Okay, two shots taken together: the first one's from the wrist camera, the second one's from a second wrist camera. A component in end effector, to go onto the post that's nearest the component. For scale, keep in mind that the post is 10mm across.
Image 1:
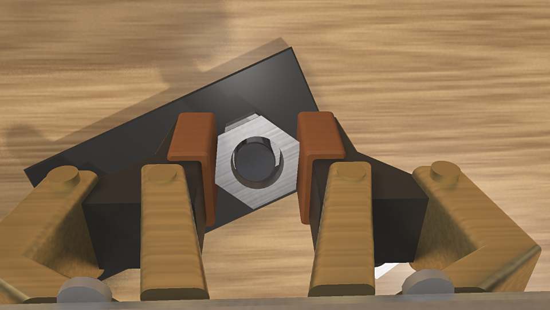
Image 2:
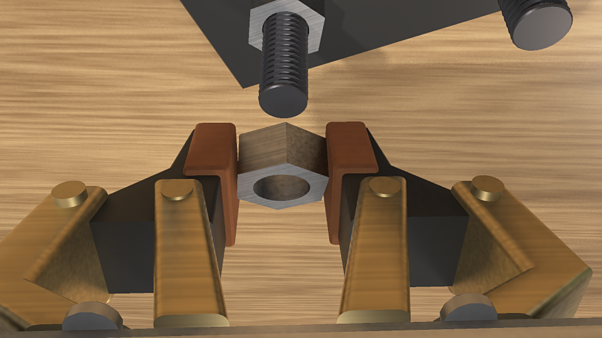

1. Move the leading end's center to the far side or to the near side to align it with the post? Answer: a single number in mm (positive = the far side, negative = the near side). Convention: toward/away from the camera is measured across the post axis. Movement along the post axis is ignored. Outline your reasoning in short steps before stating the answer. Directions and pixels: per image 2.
Image 2: leading end at (281, 148), post at (283, 103)
Image 1: leading end at (257, 158), post at (255, 162)
Let g be the gap along the axis, d the offset away from image 2's camera, and s the offset to the right in image 2
s ≈ -0.1 mm
In image 2 it looks 8.6 mm out along the axis: 0.73 g + 0.68 d = 8.6
In image 1 it looks -0.8 mm out along the axis: 0.21 g - 0.96 d - 0.18 s = -0.8
Solving: g = 9.1 mm, d = 2.8 mm
=> -2.8
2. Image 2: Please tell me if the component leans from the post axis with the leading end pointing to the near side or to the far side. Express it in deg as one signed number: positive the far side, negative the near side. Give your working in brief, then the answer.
If it were straight, the component would be seen about 52° from end-on
It's seen about 58° from end-on
Its tail end leans 58 - 52 = 6° to the far side, so its leading end points to the near side
=> -6
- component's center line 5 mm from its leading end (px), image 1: (257, 160)
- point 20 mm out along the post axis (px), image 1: (258, 184)
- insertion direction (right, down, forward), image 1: [-0.08, -0.19, 0.98]
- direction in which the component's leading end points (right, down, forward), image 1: [-0.04, -0.09, 0.99]
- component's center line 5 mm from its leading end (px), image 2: (281, 171)
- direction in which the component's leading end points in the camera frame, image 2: [-0.03, -0.87, 0.50]
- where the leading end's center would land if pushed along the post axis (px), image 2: (282, 112)
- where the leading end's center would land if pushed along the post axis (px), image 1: (255, 150)
